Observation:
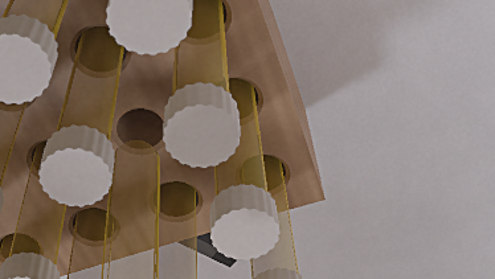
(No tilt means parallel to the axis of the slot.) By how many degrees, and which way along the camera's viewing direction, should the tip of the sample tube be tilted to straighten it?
3° toward the camera
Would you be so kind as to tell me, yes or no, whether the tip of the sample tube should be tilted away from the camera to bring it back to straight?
No
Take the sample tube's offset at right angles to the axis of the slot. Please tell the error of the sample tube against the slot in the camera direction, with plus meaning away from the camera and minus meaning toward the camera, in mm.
-3.8 mm
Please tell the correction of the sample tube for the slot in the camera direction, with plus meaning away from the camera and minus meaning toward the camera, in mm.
+3.8 mm
